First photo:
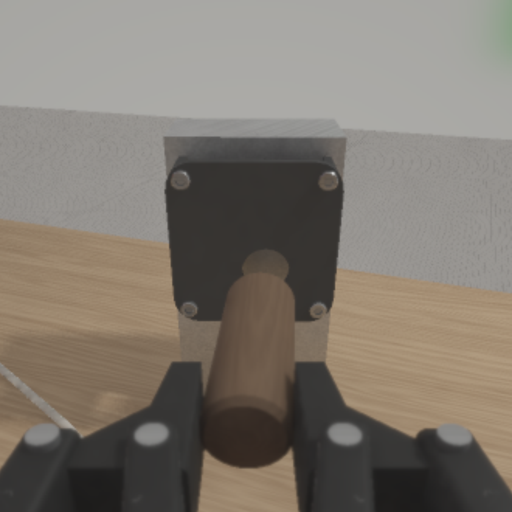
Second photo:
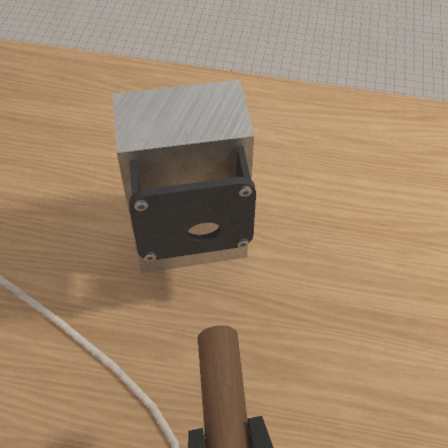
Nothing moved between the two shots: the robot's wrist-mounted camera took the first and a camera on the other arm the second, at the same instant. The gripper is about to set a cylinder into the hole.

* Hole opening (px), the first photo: (265, 271)
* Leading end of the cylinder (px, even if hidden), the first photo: (260, 301)
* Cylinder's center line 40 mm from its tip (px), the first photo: (248, 405)
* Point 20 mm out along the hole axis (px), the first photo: (266, 297)
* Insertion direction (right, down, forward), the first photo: [0.02, -0.54, 0.84]
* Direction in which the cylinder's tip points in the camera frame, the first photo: [0.07, -0.55, 0.83]
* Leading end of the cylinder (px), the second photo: (217, 332)
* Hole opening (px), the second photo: (204, 232)
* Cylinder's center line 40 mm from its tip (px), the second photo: (227, 436)
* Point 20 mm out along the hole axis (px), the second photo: (210, 268)
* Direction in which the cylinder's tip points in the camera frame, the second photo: [-0.13, -0.76, 0.64]
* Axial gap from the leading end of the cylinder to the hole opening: 58.6 mm
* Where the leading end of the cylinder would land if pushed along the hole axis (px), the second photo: (198, 212)
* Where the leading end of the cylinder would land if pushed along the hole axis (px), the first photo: (260, 221)
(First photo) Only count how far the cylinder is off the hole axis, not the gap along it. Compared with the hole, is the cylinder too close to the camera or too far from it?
Too close
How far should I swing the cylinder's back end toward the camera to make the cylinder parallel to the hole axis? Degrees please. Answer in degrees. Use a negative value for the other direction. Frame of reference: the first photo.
1
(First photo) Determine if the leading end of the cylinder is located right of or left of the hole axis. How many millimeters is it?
Left, 1.6 mm
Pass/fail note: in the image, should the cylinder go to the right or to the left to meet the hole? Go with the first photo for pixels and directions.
To the right
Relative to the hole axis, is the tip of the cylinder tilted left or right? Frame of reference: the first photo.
Right
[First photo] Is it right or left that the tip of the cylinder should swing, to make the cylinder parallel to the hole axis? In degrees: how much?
Left, 3°
